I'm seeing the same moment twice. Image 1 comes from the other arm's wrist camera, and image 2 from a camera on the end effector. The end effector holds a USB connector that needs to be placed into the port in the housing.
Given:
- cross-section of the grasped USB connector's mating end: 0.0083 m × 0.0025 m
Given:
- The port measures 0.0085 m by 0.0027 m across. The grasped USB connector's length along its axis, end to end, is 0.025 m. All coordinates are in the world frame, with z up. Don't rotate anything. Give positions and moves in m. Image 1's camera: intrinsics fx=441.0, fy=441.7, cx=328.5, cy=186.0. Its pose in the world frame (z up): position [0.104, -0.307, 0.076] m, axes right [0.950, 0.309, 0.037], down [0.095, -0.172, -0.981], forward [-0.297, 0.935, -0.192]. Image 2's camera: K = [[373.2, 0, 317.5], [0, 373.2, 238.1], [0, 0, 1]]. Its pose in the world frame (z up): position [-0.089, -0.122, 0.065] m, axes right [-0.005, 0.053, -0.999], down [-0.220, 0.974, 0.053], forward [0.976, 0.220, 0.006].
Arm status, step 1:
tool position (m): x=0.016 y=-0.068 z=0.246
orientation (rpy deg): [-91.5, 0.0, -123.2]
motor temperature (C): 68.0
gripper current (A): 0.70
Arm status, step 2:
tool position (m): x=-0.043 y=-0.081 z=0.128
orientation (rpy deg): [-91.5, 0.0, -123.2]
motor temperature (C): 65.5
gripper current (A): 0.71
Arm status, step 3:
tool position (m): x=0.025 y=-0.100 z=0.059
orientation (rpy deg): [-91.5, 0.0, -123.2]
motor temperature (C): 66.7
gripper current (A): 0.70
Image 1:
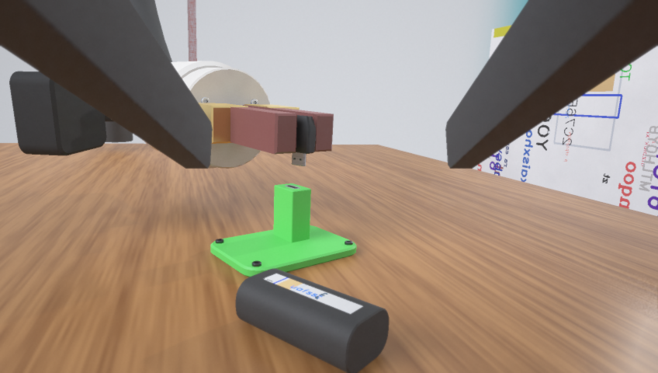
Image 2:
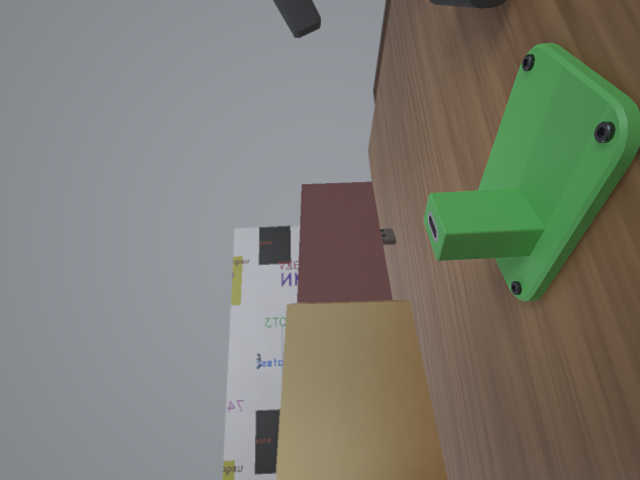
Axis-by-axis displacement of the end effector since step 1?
x=0.009 y=-0.032 z=-0.187

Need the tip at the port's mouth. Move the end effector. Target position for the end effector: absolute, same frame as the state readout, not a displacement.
x=0.023 y=-0.103 z=0.048
